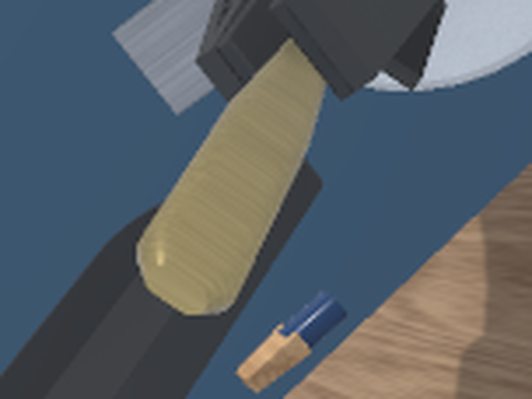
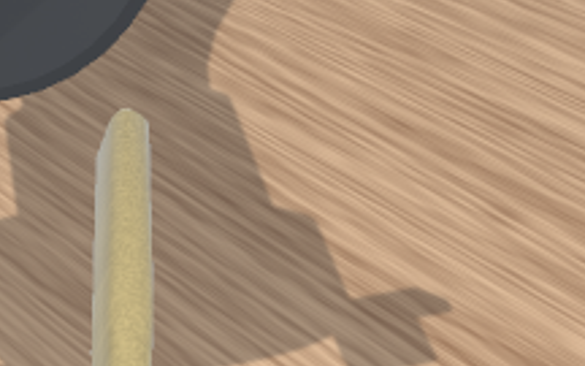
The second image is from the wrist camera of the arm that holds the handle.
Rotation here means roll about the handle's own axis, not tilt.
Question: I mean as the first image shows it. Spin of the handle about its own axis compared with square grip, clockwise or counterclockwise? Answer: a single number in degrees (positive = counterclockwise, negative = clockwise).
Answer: 18
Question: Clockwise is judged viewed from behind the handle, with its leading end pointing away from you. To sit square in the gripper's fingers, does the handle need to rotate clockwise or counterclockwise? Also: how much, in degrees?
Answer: Counterclockwise, 18 deg
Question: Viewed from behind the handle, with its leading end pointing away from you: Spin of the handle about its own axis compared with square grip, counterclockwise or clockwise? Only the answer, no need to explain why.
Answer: Clockwise
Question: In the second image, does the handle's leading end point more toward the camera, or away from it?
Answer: Away
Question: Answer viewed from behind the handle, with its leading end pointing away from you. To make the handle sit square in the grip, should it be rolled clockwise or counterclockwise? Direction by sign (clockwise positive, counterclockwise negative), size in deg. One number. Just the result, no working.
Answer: -18
